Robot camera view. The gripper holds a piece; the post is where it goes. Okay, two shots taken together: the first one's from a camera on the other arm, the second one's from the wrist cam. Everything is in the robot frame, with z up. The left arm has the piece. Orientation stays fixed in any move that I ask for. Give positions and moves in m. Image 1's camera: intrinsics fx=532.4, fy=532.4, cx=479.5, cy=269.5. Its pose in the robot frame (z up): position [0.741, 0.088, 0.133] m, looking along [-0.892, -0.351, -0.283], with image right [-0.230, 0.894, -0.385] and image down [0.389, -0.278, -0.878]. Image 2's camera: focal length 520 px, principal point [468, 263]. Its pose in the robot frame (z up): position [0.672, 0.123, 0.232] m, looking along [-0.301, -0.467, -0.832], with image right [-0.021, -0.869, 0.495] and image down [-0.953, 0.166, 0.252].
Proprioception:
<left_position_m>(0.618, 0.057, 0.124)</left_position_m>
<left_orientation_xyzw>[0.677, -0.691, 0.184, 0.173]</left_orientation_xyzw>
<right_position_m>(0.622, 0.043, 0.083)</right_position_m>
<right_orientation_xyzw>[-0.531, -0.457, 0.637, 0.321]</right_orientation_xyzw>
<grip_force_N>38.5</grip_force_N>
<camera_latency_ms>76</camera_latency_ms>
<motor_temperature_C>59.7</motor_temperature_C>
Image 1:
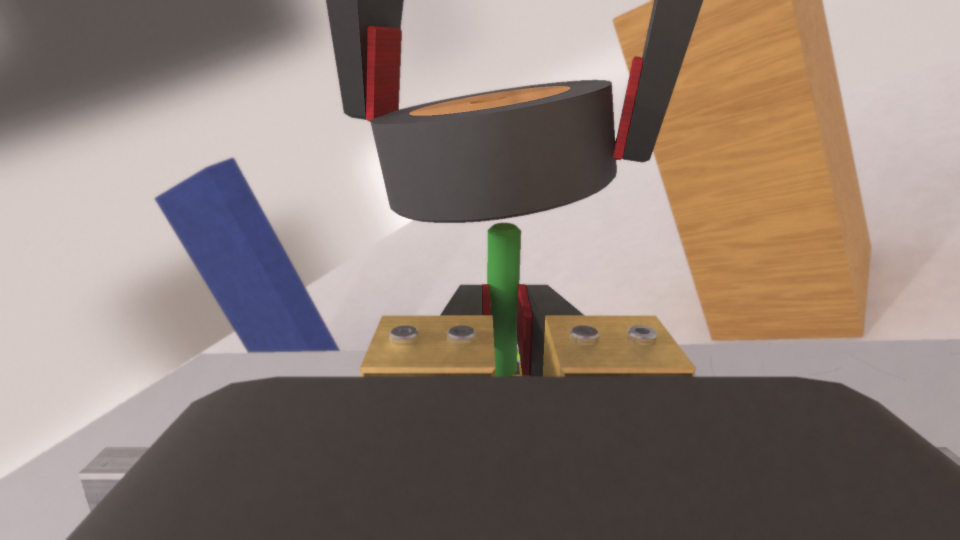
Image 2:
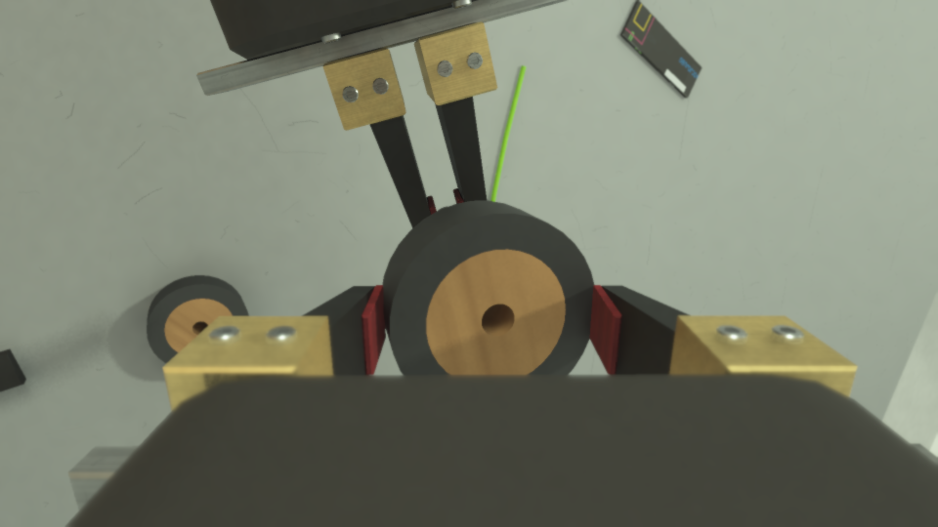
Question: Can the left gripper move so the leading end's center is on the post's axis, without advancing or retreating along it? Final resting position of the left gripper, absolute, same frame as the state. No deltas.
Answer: (0.619, 0.058, 0.124)
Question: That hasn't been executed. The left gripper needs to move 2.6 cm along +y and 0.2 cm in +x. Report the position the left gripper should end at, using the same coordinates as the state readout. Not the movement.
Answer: (0.620, 0.083, 0.124)
